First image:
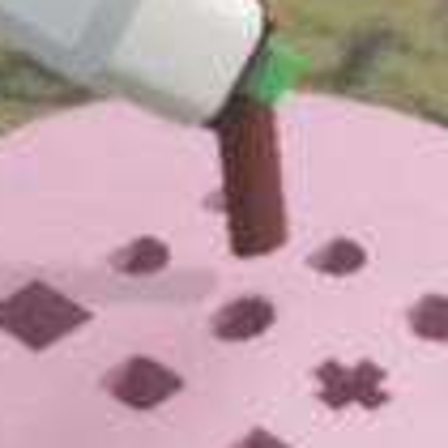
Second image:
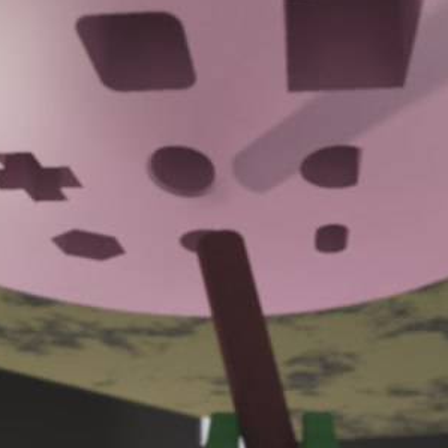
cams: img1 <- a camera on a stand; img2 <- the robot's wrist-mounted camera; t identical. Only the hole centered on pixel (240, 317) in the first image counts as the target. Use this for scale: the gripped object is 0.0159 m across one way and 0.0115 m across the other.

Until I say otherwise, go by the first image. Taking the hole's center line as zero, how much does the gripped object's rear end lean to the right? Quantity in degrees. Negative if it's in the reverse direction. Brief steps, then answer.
Leading end at (259, 244)
30 mm back along its center line: (246, 126)
If it were straight, that would be at (271, 136)
The difference has a component of 26.4 px to the left
At about 4.48 px/mm, that's 26.4 / 4.48 = 5.9 mm
Its rear end leans asin(5.9 / 30) = 11° that way, so its leading end points to the right
Answer: -11
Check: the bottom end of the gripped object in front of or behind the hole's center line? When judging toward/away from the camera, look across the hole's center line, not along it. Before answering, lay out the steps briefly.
The first image: leading end at (259, 244), hole at (240, 317)
The second image: leading end at (220, 246), hole at (183, 173)
Let g be the gap along the axis, d the offset away from the first image's camera, and s the offset to the right in the first image
s ≈ 2.5 mm
In the first image it looks 17.3 mm out along the axis: 0.78 g + 0.63 d = 17.3
In the second image it looks 9.0 mm across the axis (right is positive): 0.77 d - 0.64 s = 9.0
Solving: g = 11.1 mm, d = 13.8 mm
Answer: behind
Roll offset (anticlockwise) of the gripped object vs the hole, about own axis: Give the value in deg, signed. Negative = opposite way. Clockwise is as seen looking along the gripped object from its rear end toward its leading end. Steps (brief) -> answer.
Across its leading end, its midline runs from (235, 257) to (283, 230)
Matched to the hole, that would run from (236, 258) to (281, 229)
So it's rolled about 3° clockwise
Answer: -3
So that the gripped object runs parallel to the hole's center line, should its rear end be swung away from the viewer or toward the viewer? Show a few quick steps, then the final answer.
If it were straight, the gripped object would be seen about 53° from end-on
It's seen about 62° from end-on
Its rear end leans 62 - 53 = 9° away from the viewer, so its leading end points toward the viewer
Answer: toward
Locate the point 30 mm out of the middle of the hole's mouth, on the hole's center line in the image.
(251, 212)
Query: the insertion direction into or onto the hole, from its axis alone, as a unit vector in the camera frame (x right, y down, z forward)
[0.01, 0.70, 0.71]
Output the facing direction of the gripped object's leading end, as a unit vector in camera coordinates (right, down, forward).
[0.18, 0.81, 0.57]
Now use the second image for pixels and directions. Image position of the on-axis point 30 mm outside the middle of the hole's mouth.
(178, 307)
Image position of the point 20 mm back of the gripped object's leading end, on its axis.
(240, 326)
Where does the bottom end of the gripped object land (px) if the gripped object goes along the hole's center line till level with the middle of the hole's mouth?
(221, 202)
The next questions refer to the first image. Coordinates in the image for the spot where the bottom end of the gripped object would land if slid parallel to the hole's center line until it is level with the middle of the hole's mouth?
(255, 281)
